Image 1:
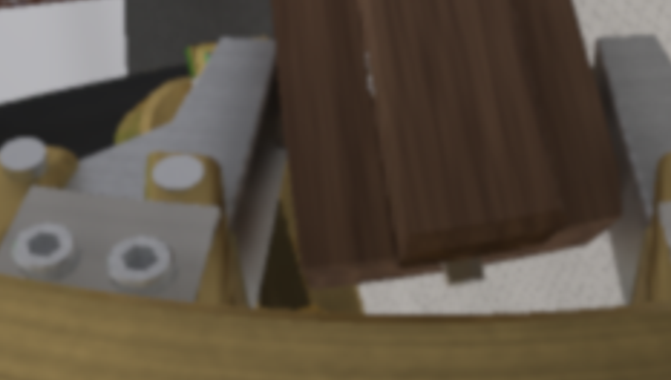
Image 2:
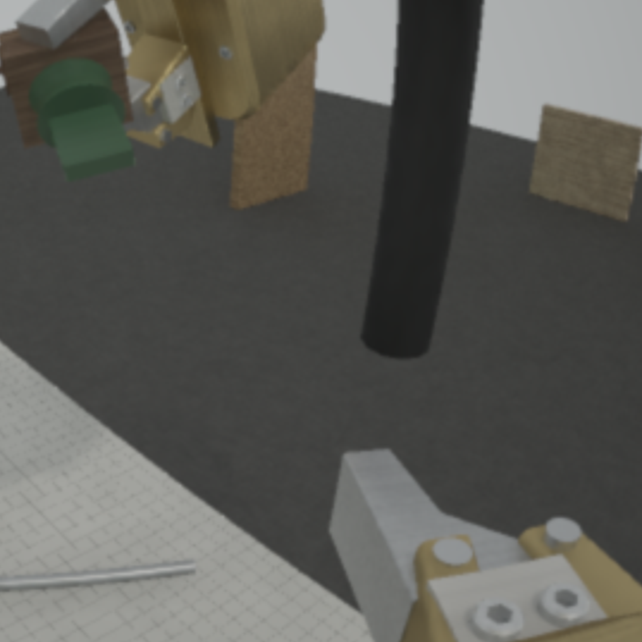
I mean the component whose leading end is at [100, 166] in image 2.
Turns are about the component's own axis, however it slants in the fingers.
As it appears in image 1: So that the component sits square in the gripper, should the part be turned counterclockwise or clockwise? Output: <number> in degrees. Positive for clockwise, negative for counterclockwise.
10

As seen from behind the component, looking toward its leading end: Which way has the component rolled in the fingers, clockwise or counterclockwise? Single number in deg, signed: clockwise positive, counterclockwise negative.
-10

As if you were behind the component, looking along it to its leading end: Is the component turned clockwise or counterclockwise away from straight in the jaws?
counterclockwise
